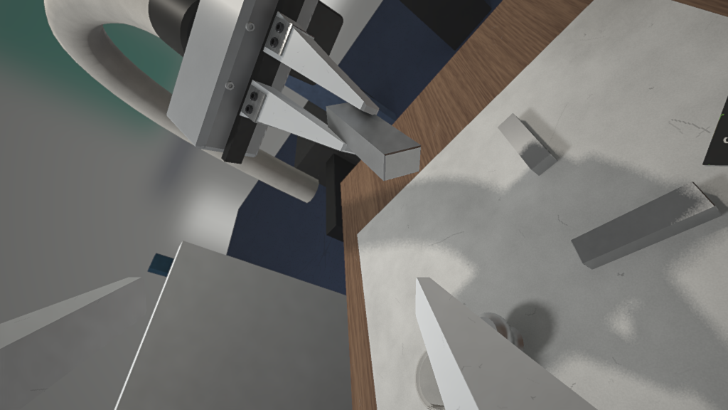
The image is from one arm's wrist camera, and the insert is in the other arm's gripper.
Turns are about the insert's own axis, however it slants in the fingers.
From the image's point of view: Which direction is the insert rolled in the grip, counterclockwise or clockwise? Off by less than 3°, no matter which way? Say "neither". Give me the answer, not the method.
counterclockwise
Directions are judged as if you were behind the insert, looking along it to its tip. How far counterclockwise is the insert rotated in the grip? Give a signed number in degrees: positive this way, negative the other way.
-32
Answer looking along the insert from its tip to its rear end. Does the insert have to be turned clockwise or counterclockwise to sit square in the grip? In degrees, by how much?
32° clockwise
